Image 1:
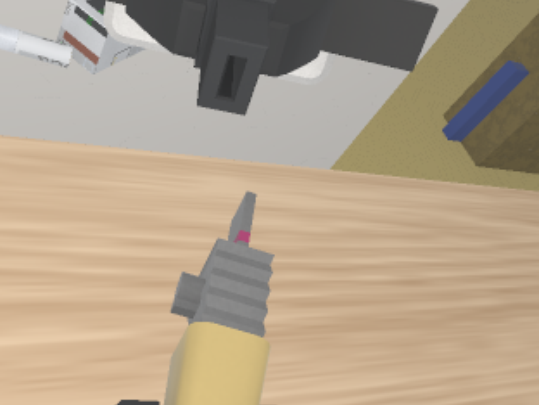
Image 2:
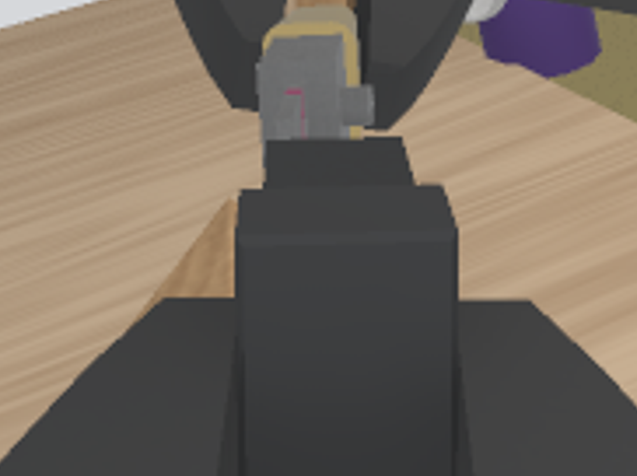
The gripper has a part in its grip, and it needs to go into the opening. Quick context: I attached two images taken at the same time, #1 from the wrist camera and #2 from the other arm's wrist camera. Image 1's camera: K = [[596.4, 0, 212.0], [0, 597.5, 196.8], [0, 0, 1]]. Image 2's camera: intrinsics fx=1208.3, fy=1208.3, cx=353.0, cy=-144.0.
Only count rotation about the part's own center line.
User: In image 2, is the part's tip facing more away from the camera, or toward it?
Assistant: toward
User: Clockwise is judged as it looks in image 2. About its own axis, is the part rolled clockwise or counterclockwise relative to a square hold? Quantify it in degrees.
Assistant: counterclockwise, 14°
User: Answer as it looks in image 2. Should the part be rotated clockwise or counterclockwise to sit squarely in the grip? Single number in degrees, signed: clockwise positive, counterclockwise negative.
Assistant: 14
